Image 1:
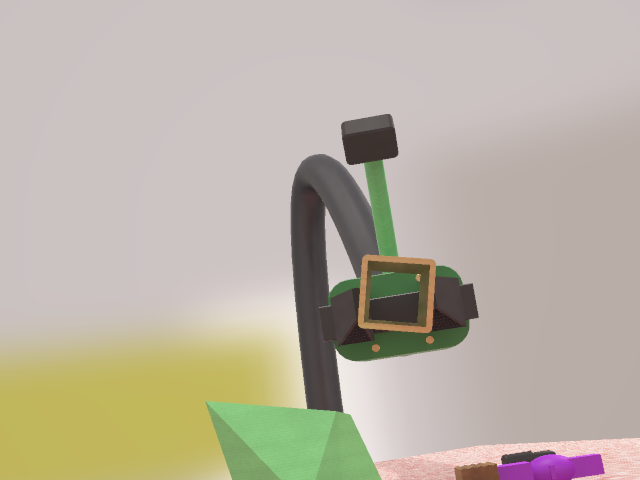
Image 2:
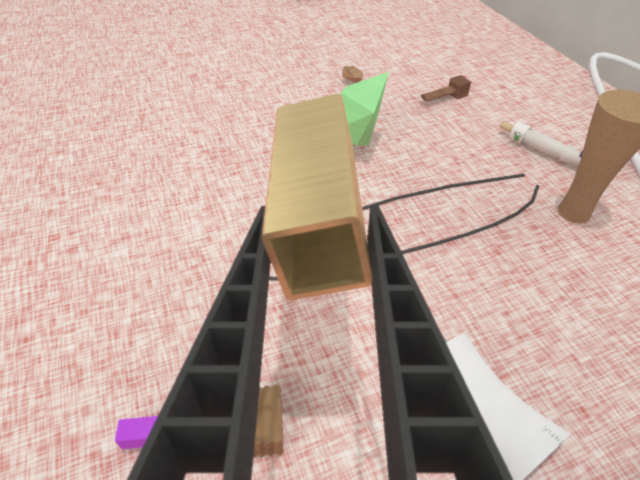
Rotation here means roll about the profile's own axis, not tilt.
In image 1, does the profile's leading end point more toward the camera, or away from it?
toward
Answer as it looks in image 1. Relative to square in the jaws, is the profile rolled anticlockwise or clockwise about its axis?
clockwise
